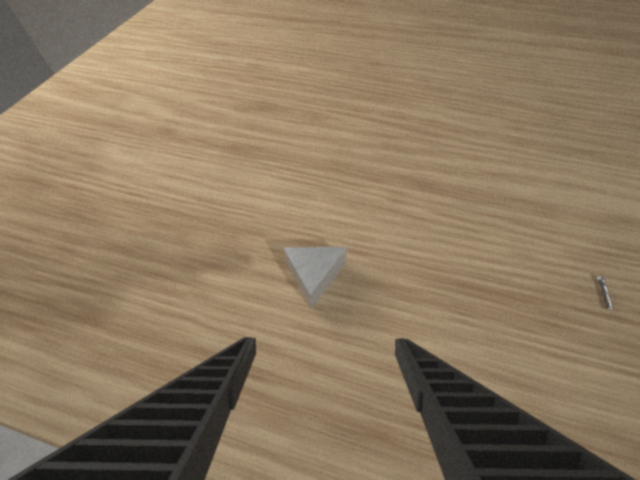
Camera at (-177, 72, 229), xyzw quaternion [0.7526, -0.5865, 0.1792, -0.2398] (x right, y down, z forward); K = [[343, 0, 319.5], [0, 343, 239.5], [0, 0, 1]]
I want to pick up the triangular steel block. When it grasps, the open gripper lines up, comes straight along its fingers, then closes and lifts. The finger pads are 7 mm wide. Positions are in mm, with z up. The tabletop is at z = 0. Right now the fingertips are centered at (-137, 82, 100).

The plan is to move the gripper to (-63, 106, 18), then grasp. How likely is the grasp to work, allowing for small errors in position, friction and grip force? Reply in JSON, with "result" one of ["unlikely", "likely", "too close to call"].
{"result": "too close to call"}

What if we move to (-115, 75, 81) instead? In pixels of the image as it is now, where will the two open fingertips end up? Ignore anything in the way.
(293, 316) and (408, 317)

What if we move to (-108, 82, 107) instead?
(279, 270) and (406, 271)

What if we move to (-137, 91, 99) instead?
(235, 340) and (371, 341)

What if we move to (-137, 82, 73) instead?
(266, 365) and (384, 366)

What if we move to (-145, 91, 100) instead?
(224, 360) and (366, 361)

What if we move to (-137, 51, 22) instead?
(332, 404) and (427, 405)

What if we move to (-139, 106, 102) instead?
(193, 333) and (330, 334)

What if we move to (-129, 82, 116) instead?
(257, 308) and (405, 309)
